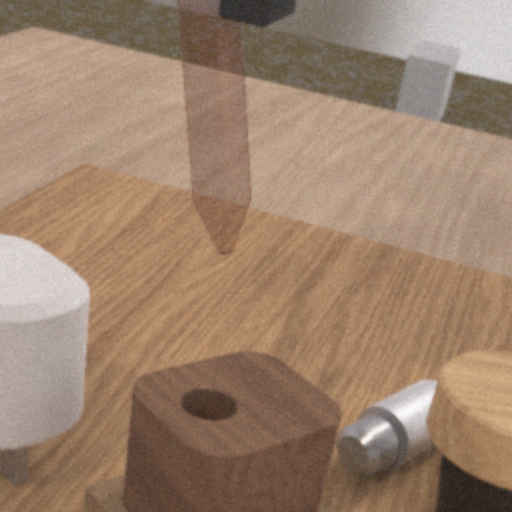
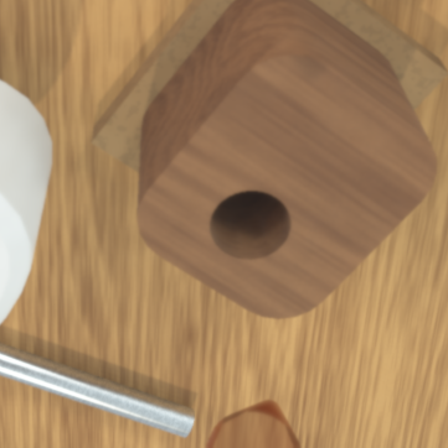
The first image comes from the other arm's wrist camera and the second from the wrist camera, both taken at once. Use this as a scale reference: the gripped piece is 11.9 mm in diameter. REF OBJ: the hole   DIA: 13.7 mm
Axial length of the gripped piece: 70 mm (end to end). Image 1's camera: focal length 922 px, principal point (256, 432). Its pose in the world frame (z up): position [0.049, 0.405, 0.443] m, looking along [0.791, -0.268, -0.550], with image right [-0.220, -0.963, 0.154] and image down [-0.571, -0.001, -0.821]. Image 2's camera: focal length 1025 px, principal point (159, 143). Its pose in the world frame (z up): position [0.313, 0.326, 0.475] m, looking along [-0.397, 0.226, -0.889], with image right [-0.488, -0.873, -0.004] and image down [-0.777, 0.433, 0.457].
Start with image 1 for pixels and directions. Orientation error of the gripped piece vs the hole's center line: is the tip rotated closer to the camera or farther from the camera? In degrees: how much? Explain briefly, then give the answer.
If it were straight, the gripped piece would be seen about 67° from end-on
It's seen about 82° from end-on
Its tail end leans 82 - 67 = 15° farther from the camera, so its tip points closer to the camera
=> closer, 15 deg
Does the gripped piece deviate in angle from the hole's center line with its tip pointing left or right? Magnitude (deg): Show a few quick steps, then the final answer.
Tip at (225, 252)
30 mm back along its center line: (215, 98)
If it were straight, that would be at (247, 105)
The difference has a component of 33.0 px left
At about 5.21 px/mm, that's 33.0 / 5.21 = 6.3 mm
Its tail end leans asin(6.3 / 30) = 12° that way, so its tip points right
=> right, 12 deg
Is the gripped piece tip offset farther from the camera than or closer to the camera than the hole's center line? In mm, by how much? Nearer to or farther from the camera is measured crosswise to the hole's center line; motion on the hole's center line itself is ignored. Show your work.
Image 1: tip at (225, 252), hole at (209, 404)
Image 2: tip at (269, 409), hole at (250, 225)
Let g be the gap along the axis, d the offset away from image 1's camera, and s the offset to the right in image 1
s ≈ -1.3 mm
In image 1 it looks 31.5 mm out along the axis: 0.85 g + 0.53 d = 31.5
In image 2 it looks 24.9 mm out along the axis: 0.53 g - 0.84 d - 0.08 s = 24.9
Solving: g = 39.8 mm, d = -4.4 mm
=> closer, 4.4 mm
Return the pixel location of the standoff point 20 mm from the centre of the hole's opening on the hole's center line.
(220, 329)
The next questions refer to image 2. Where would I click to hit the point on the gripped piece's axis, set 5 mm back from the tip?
(263, 429)
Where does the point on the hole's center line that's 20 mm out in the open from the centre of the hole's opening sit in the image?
(260, 295)
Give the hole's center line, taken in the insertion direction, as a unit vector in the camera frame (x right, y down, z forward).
[0.00, -0.46, 0.89]
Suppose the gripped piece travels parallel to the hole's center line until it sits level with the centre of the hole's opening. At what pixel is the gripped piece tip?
(248, 248)
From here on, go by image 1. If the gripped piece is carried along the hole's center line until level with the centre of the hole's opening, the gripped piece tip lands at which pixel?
(202, 413)
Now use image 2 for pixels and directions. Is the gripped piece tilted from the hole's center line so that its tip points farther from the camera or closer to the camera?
farther
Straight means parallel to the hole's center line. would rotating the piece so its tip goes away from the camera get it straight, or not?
no
